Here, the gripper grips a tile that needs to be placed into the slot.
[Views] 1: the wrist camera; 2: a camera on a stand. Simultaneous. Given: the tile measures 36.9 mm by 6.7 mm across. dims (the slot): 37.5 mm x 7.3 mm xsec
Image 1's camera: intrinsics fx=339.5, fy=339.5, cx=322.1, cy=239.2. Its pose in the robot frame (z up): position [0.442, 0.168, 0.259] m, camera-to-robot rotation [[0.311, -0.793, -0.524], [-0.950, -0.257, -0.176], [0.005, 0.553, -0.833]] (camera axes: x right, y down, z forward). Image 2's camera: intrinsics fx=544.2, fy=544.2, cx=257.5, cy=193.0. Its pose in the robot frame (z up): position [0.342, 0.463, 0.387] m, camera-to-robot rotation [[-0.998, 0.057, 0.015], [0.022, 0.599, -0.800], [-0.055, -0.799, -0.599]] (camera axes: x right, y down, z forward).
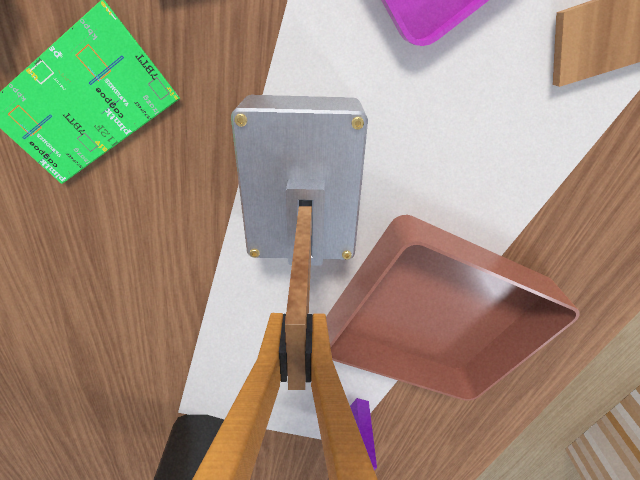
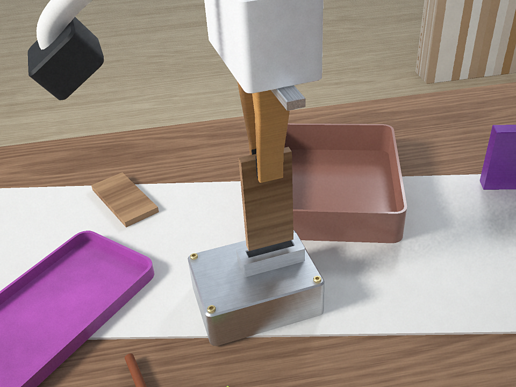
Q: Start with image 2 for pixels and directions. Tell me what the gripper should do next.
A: It's lined up and straight, so guide it straight in.
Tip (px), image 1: (305, 235)
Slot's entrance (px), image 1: (305, 230)
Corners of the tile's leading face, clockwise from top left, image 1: (298, 206), (311, 206), (310, 261), (299, 261)
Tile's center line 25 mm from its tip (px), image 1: (303, 262)
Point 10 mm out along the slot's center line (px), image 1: (304, 239)
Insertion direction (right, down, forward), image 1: [-0.01, -0.55, 0.83]
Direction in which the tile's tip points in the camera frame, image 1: [0.00, -0.55, 0.83]
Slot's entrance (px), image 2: (270, 248)
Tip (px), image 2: (270, 242)
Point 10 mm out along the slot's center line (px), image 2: (269, 238)
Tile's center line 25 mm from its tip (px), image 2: (268, 218)
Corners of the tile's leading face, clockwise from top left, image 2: (246, 245), (290, 234), (293, 239), (248, 251)
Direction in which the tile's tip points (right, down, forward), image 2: [0.05, 0.80, 0.60]
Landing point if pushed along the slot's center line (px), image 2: (270, 248)
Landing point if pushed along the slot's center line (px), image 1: (305, 230)
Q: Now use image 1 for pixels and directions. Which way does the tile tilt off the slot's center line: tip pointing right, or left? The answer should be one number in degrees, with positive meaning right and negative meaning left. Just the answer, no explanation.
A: 0.2
